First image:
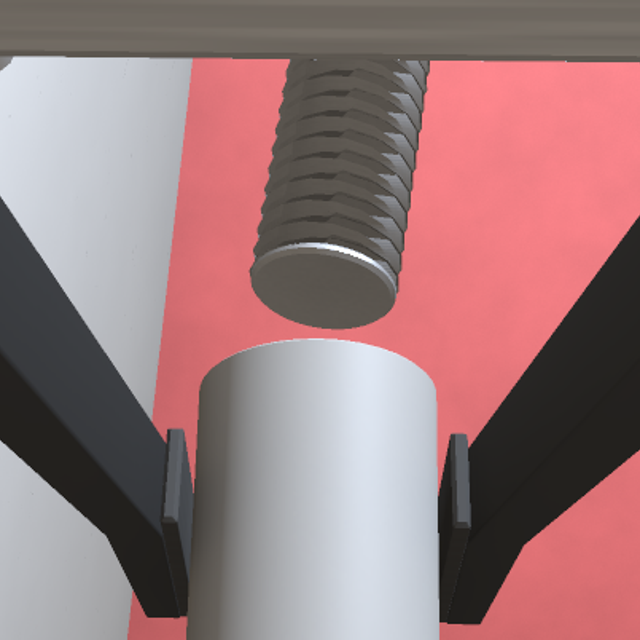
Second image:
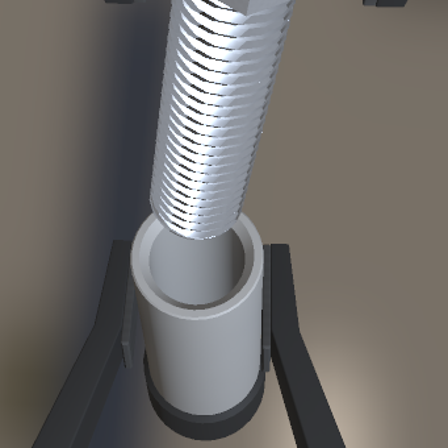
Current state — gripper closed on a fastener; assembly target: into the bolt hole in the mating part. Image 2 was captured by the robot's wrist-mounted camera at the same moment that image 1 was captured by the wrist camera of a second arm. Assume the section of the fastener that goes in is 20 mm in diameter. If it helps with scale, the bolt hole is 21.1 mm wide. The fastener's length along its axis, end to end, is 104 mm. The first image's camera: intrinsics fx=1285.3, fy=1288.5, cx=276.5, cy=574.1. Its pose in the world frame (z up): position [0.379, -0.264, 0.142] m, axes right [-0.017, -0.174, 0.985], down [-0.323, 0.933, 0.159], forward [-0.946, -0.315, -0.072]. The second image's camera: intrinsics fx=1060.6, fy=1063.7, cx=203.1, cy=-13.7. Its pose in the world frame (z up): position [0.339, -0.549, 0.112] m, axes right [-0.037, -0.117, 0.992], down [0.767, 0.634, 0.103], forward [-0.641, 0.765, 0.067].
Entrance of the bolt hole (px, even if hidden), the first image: (317, 395)
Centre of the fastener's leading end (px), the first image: (322, 293)
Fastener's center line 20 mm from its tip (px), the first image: (343, 165)
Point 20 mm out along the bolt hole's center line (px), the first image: (320, 254)
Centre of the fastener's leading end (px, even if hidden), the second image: (196, 198)
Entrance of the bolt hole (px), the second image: (196, 254)
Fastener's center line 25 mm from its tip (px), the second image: (208, 135)
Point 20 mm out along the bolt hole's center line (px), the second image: (193, 210)
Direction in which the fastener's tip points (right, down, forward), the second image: [-0.09, 0.64, 0.77]
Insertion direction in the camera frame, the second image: [0.03, 0.64, 0.77]
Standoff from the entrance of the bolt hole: 16.9 mm
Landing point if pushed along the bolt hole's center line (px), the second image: (199, 236)
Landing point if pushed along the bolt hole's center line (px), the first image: (320, 411)
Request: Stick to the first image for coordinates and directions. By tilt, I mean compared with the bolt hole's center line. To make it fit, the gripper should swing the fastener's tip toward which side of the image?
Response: Right
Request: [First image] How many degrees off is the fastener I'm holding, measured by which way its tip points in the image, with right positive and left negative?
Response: -7°
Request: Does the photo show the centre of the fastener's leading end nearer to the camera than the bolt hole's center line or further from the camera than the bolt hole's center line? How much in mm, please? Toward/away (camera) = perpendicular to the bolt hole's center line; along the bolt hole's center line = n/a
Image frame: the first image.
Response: Further, 4.3 mm
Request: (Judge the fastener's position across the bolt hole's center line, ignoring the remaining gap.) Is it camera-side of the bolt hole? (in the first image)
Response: No.
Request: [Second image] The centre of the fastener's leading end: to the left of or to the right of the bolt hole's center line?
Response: Right
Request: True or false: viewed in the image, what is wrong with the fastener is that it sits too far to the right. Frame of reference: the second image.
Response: True
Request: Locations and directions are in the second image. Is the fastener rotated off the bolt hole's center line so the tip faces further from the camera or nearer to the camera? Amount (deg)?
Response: Further, 1°
